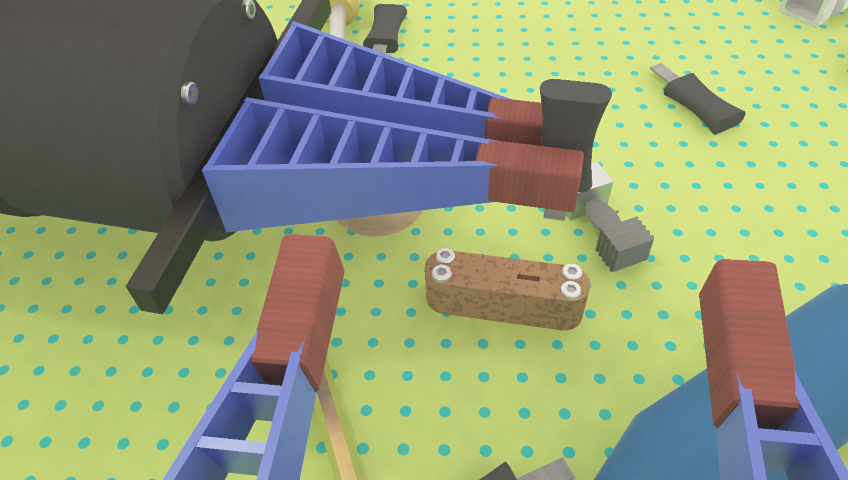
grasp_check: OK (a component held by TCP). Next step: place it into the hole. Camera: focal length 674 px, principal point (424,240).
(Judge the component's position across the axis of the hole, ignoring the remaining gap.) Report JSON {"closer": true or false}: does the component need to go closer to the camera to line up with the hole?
{"closer": true}
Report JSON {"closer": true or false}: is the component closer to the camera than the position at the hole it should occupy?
{"closer": false}
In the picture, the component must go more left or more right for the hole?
More left
